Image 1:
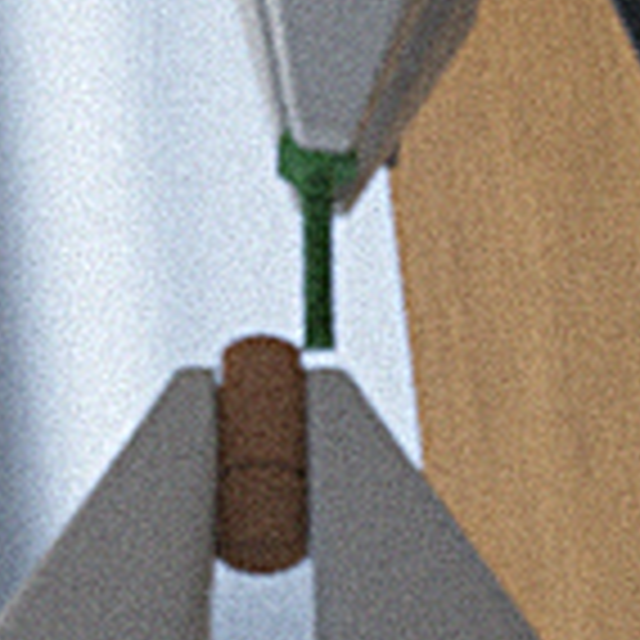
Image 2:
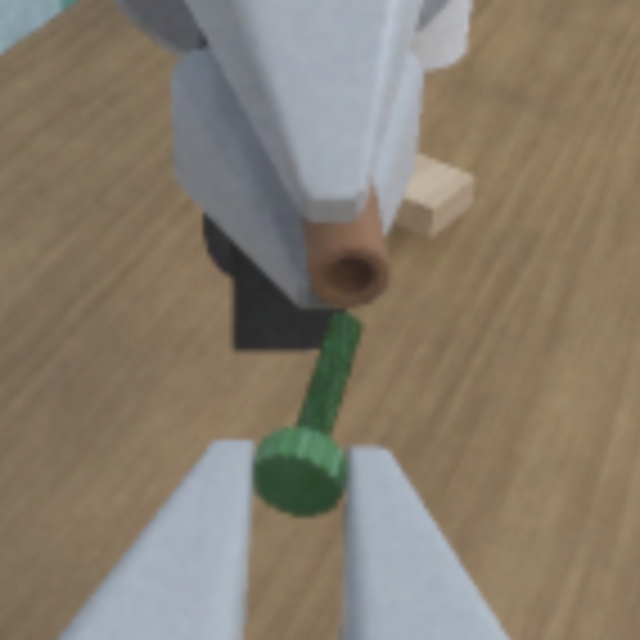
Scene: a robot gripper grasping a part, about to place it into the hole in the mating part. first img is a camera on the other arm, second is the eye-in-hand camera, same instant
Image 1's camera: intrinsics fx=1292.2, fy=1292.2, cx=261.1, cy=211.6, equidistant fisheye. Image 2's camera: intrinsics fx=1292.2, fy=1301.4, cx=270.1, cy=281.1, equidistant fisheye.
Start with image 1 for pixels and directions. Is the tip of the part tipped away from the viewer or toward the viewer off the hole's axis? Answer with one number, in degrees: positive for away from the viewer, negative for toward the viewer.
17.1
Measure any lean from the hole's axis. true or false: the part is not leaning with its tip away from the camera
false
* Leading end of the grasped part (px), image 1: [319, 349]
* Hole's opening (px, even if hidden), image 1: [261, 355]
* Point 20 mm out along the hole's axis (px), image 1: [261, 213]
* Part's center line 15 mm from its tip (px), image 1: [317, 220]
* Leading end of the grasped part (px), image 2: [346, 324]
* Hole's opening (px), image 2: [350, 279]
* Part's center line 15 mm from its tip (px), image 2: [317, 418]
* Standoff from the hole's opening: 0.7 mm
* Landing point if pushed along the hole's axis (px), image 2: [346, 320]
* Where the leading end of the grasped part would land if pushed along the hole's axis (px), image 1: [319, 354]
